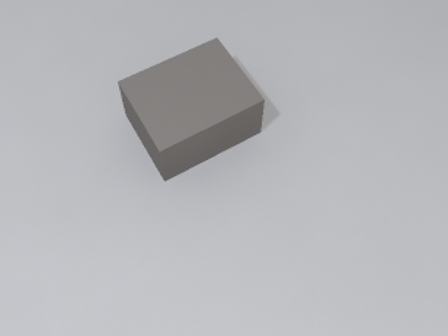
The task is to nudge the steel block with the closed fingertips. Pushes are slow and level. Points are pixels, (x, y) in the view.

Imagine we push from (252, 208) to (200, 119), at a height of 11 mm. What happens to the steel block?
It slides along with almost no turn.
